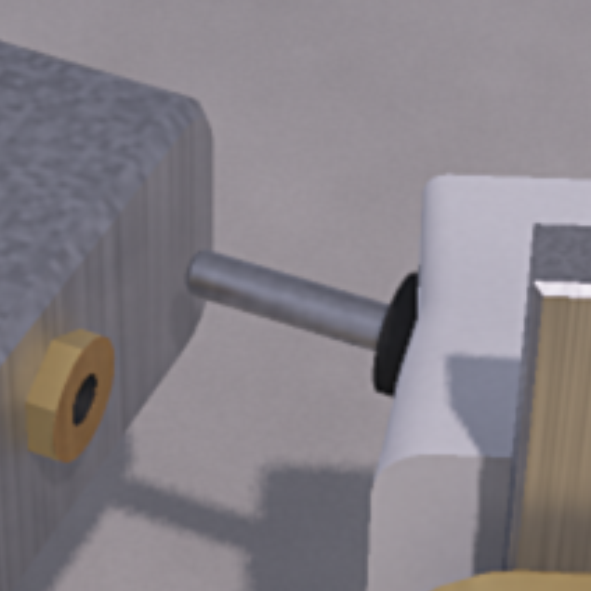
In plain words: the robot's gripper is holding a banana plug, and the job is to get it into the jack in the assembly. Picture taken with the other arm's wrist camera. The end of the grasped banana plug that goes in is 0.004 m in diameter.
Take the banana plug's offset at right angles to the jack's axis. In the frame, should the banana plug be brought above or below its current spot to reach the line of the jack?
Below
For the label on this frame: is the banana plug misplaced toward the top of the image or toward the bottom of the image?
Top
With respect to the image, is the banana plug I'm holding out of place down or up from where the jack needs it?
up
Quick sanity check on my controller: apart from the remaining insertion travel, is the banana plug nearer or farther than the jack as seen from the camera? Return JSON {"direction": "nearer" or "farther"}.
{"direction": "farther"}
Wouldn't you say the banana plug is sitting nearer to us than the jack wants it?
No
